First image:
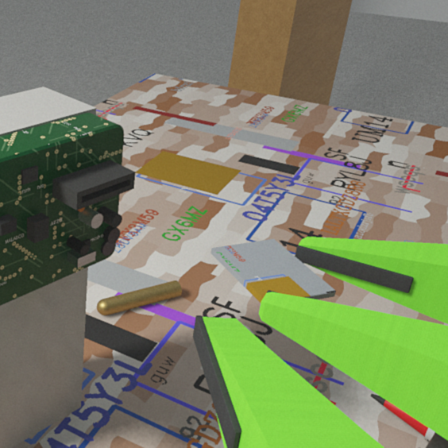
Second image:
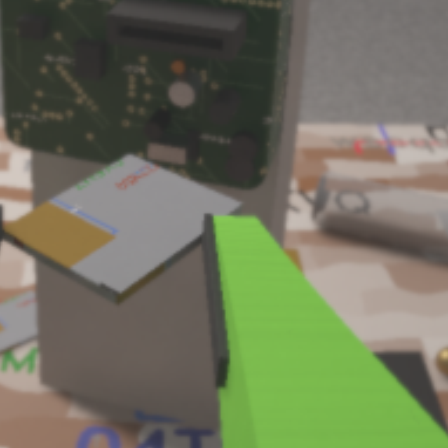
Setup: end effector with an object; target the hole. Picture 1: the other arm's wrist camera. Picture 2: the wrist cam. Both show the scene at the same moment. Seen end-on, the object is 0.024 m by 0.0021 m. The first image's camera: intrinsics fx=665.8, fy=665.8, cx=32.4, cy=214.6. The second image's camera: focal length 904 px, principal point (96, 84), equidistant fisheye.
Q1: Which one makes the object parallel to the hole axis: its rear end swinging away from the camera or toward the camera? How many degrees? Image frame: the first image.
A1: Away, 16.8°
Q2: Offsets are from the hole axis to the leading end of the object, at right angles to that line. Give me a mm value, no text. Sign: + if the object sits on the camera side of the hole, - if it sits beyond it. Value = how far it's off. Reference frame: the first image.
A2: -18.4
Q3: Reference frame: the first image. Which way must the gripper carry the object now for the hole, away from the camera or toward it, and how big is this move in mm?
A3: Toward the camera, 18.4 mm.
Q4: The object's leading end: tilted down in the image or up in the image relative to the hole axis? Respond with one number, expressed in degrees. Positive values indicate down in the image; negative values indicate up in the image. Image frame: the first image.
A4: -11.9
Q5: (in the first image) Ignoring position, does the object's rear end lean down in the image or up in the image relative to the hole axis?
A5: Down
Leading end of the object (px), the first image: (242, 245)
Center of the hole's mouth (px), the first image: (106, 190)
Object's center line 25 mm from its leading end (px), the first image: (287, 286)
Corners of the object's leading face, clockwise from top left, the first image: (211, 247), (273, 238), (272, 243), (210, 252)
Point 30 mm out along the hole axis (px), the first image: (167, 222)
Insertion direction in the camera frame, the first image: [-0.61, -0.38, 0.70]
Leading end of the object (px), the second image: (184, 182)
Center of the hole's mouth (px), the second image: (168, 37)
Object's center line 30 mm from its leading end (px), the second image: (64, 260)
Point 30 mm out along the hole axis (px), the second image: (123, 89)
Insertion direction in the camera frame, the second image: [0.36, -0.38, 0.85]
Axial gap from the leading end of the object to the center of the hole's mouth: 48.3 mm
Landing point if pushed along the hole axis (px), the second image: (245, 77)
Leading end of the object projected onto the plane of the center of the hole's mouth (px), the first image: (139, 194)
